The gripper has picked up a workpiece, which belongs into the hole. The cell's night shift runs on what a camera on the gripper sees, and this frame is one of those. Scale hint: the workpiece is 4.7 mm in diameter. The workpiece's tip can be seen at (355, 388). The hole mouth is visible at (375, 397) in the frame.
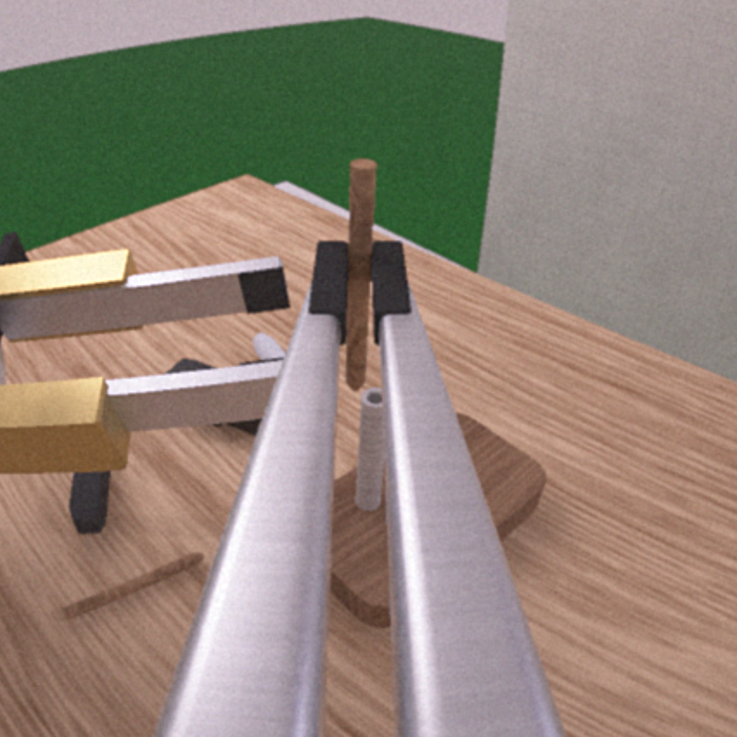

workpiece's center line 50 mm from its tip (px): (362, 190)
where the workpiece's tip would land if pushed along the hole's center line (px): (351, 479)
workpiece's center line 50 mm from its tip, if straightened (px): (363, 188)
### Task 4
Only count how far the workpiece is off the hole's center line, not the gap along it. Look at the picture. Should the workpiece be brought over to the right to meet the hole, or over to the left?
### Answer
right
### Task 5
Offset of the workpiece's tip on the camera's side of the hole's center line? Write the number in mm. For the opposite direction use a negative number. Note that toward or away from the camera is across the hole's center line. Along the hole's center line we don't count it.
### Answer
33.3
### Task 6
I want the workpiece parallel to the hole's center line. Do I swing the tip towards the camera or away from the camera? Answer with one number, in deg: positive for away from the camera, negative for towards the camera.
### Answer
-1
